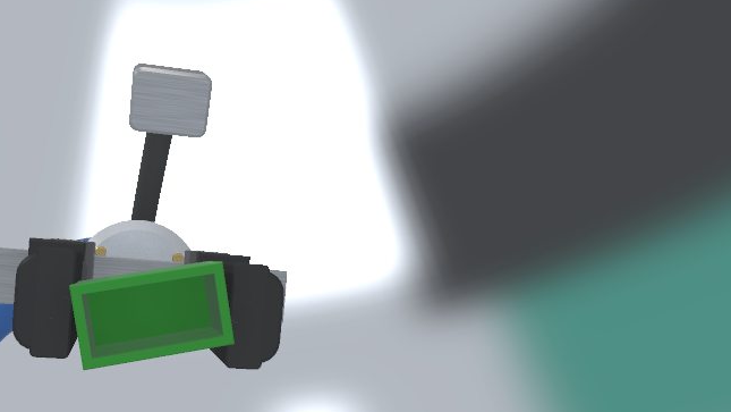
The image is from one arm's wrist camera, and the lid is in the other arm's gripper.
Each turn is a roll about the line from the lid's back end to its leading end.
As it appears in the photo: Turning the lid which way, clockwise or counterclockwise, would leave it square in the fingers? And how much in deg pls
13° clockwise
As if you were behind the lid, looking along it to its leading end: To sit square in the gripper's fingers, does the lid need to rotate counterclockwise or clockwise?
Counterclockwise
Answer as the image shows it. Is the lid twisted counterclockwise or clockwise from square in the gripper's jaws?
Counterclockwise
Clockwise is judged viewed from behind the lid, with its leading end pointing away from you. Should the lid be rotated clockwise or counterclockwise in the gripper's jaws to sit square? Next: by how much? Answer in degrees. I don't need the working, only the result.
13° counterclockwise
